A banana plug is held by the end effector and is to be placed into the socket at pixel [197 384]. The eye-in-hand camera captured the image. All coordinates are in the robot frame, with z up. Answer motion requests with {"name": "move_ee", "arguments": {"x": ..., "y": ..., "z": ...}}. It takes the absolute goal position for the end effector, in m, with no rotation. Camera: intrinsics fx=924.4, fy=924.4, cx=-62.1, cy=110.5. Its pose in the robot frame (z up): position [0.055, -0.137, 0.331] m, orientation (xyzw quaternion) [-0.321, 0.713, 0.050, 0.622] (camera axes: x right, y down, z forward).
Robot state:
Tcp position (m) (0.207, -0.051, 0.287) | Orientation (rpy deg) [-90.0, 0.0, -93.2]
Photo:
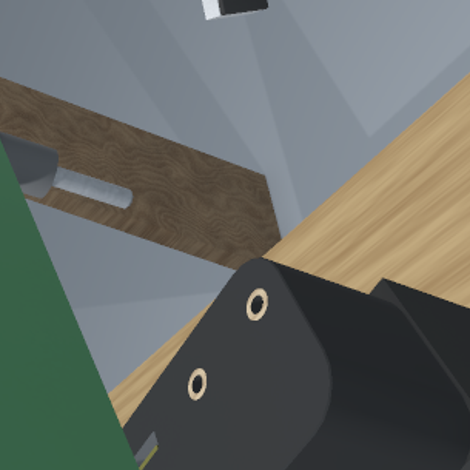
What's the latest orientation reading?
[-90.0, 0.0, -93.2]
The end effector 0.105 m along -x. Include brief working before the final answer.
Now at (0.207, -0.051, 0.287)
Move by (-0.105, 0.000, 0.000)
x: 0.207 - 0.105 = 0.102
y: -0.051 + 0.000 = -0.051
z: 0.287 + 0.000 = 0.287
Final answer: {"name": "move_ee", "arguments": {"x": 0.102, "y": -0.051, "z": 0.287}}
